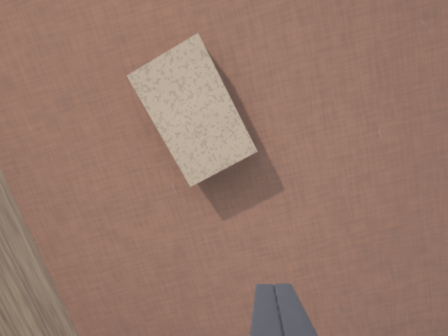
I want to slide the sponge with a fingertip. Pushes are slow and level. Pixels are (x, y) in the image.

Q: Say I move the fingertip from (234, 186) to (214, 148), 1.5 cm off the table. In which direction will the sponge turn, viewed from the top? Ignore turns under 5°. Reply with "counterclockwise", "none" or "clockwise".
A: none
